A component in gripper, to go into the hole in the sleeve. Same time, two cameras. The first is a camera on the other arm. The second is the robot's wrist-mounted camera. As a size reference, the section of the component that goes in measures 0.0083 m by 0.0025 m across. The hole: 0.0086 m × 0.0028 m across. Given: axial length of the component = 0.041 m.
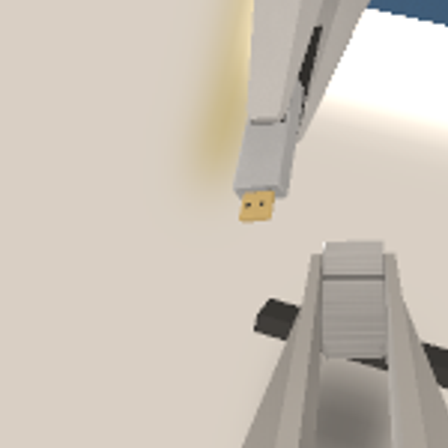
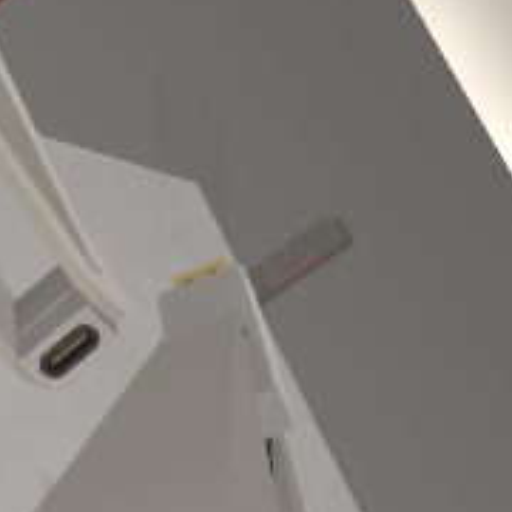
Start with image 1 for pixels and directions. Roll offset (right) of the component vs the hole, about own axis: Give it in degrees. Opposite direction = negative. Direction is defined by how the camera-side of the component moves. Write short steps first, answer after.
Across its leading end, its midline runs from (239, 220) to (270, 217)
Matched to the hole, that would run from (237, 218) to (272, 220)
So it's rolled about 18° left
Answer: -18
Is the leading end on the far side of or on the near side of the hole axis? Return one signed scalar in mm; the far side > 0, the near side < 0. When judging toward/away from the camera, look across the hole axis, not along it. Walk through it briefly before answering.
Image 1: leading end at (254, 219), hole at (353, 249)
Image 2: leading end at (201, 274), hole at (69, 351)
Let g be the gap along the axis, d the offset away from image 1's camera, and s the offset to the right in image 1
s ≈ -23.1 mm
In image 1 it looks 6.9 mm out along the axis: 0.9 g - 0.44 d - 0.03 s = 6.9
In image 2 it looks -7.3 mm out along the axis: 0.42 g + 0.72 d + 0.55 s = -7.3
Solving: g = 8.2 mm, d = 2.7 mm
Answer: +2.7
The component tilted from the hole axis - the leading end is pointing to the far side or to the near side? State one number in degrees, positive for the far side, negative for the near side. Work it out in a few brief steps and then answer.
Leading end at (254, 219)
20 mm back along its center line: (267, 149)
If it were straight, that would be at (261, 148)
The difference has a component of 0.6 px to the far side
At about 2.21 px/mm, that's 0.6 / 2.21 = 0.3 mm
Its rear end leans asin(0.3 / 20) = 1° that way, so its leading end points to the near side
Answer: -1
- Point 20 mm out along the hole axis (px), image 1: (353, 173)
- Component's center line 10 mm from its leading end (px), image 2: (208, 307)
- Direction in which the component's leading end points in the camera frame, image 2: [-0.09, -0.47, 0.88]
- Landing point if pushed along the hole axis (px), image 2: (192, 254)
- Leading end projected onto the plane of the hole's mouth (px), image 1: (252, 251)
